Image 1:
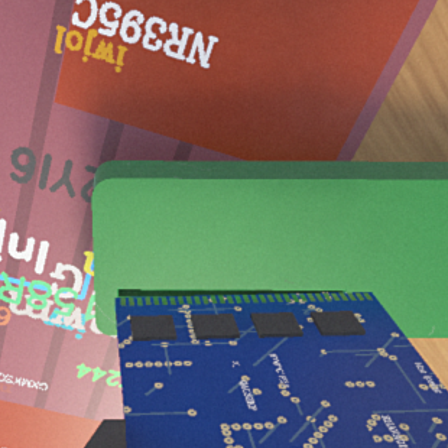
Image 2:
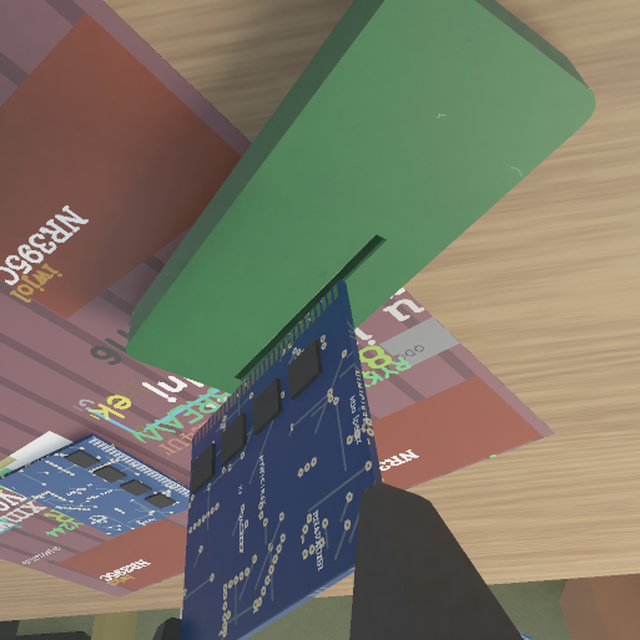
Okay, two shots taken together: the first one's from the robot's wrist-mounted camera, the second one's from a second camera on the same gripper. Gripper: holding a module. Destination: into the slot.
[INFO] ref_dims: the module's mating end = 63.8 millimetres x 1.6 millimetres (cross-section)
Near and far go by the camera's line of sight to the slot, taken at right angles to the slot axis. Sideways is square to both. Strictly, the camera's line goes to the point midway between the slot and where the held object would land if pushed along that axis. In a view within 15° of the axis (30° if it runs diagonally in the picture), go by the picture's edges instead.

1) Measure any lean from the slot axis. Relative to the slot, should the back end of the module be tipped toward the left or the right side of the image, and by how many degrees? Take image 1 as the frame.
Toward the left side, 3 degrees
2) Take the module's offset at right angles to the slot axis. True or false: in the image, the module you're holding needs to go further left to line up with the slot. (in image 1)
True
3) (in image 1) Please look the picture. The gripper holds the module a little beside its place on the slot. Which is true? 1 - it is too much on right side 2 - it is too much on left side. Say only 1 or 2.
1
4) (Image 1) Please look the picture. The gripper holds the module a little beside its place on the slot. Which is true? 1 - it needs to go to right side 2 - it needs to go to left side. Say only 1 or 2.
2
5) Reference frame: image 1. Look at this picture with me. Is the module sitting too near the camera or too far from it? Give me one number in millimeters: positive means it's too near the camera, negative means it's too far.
+11.2 mm
